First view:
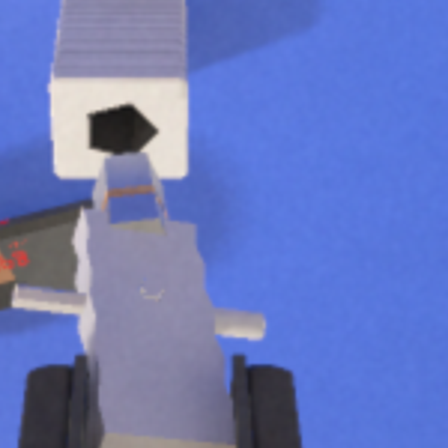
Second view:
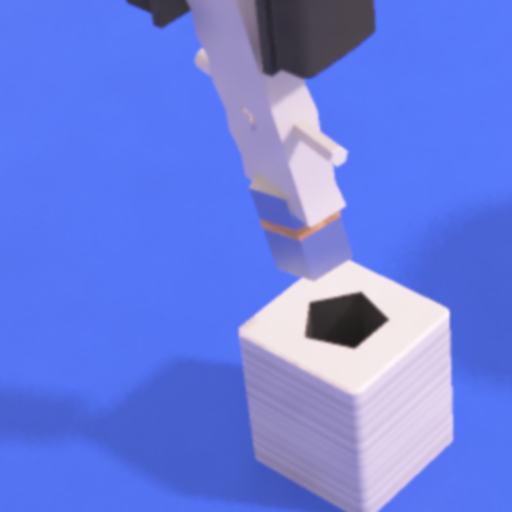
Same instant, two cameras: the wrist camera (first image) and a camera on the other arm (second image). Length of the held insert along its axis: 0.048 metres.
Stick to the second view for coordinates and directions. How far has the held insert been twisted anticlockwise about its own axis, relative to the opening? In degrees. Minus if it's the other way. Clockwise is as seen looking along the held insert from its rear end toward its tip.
-16
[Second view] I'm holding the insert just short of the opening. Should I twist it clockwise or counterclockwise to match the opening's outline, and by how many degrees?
Counterclockwise, 16 degrees.
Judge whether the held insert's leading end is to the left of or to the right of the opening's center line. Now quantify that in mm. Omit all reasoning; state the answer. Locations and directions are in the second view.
3.2 mm left
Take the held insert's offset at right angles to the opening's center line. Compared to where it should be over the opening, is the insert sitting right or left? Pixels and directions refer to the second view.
left
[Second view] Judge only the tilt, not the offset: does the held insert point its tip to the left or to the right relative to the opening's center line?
right
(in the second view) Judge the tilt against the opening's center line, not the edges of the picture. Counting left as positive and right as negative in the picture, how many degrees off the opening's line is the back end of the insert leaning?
10°
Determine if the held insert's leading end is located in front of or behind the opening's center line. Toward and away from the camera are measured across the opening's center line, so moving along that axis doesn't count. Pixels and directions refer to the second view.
in front
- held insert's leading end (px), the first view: [126, 177]
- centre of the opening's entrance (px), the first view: [120, 131]
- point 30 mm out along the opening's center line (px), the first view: [112, 281]
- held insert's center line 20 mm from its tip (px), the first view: [140, 273]
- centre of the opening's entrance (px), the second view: [343, 319]
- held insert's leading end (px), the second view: [316, 256]
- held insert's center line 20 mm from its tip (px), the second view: [279, 144]
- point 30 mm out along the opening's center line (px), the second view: [330, 153]
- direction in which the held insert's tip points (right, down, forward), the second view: [0.20, 0.74, 0.65]
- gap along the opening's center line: 13.2 mm
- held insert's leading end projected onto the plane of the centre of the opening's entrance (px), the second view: [322, 326]
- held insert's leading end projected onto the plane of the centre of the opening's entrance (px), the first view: [128, 118]
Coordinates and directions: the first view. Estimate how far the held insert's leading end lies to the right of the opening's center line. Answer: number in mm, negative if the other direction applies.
1.4
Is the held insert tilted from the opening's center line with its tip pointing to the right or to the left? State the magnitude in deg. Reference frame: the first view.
7° left
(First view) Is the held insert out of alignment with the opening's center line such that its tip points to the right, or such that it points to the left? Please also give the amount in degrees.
7° left
